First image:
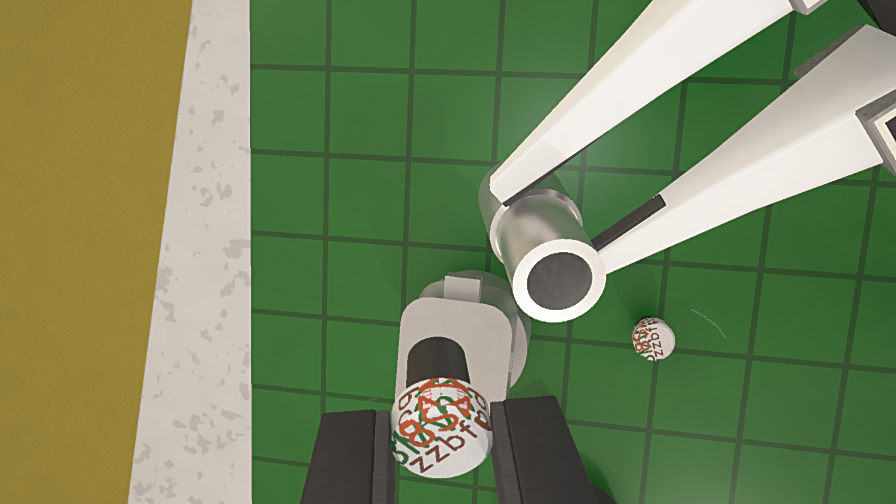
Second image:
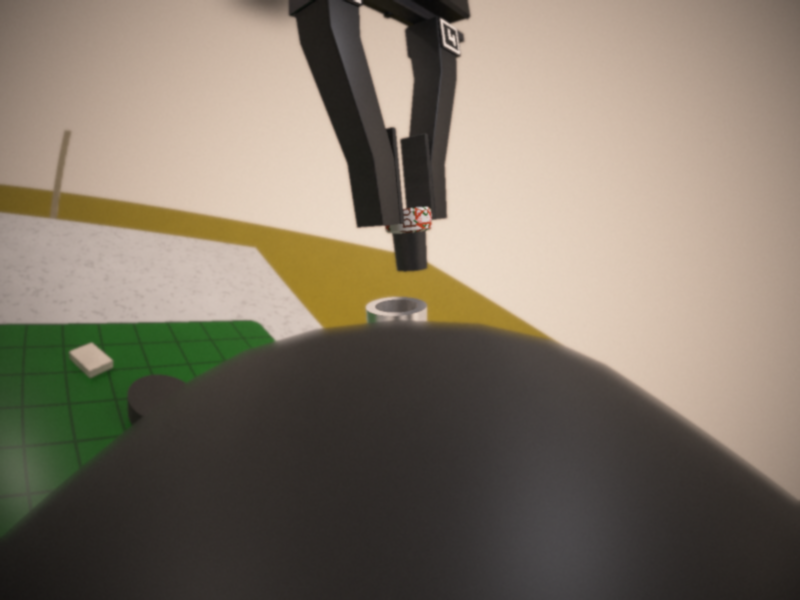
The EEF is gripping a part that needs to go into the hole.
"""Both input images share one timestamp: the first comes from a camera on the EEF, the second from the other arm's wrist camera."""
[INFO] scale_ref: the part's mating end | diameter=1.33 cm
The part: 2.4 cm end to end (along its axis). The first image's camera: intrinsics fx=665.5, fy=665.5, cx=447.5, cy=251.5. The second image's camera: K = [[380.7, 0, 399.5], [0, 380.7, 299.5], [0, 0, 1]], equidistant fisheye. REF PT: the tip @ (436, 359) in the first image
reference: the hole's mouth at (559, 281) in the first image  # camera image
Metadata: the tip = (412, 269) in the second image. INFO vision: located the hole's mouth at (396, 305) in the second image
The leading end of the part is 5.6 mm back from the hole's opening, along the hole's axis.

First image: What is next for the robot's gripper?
Swing the part's rear end 2° right and 5° towards the camera, pivoting on its tip. Move the part 29.5 mm right and 7.4 mm towards the camera. Then slide it straight in.

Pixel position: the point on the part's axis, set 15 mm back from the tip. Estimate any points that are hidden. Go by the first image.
(439, 410)

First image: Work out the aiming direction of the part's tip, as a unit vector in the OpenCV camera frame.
[-0.06, -0.52, 0.85]

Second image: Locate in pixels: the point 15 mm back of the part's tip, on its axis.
(409, 231)

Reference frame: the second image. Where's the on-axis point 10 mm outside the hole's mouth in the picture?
(395, 276)

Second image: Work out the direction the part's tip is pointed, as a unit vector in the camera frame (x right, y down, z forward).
[0.09, 0.97, 0.22]

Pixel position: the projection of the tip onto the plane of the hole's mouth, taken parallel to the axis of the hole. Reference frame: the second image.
(412, 282)

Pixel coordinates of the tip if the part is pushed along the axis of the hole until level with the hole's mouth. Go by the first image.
(434, 344)
